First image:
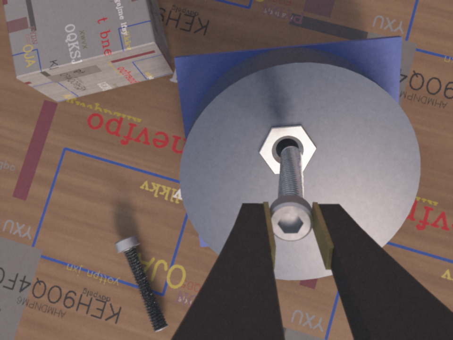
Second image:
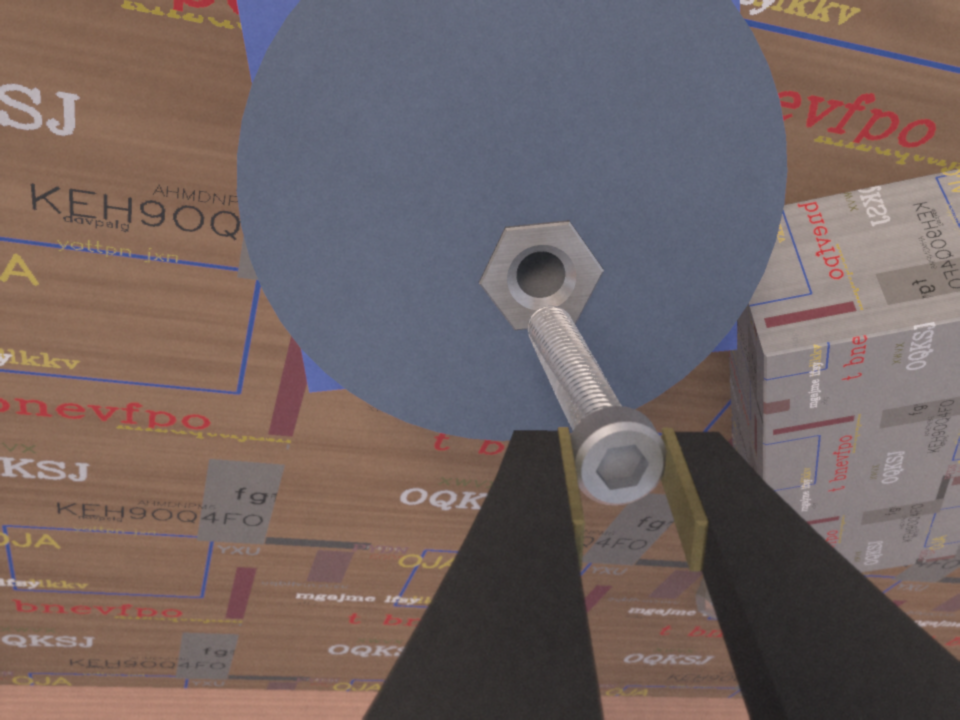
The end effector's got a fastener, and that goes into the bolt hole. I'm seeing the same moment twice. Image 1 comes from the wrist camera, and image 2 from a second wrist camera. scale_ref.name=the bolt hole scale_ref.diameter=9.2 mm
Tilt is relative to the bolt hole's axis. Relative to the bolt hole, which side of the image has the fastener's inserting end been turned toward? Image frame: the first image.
Right
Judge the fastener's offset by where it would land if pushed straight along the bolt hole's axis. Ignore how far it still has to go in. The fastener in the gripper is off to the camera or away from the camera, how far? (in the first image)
To the camera, 4 mm.
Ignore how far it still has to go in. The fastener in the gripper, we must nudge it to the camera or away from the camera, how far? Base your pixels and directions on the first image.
Away from the camera, 4 mm.
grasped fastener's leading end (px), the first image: (291, 155)
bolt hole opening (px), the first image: (287, 150)
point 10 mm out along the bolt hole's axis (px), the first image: (290, 160)
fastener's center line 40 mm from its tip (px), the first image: (290, 207)
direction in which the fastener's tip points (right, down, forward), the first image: [0.13, -0.41, 0.90]
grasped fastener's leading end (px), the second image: (549, 325)
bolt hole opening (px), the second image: (541, 278)
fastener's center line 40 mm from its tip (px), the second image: (605, 434)
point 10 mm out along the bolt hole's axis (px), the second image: (546, 297)
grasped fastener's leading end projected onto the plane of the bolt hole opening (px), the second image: (541, 297)
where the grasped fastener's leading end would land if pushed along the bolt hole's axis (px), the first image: (287, 141)
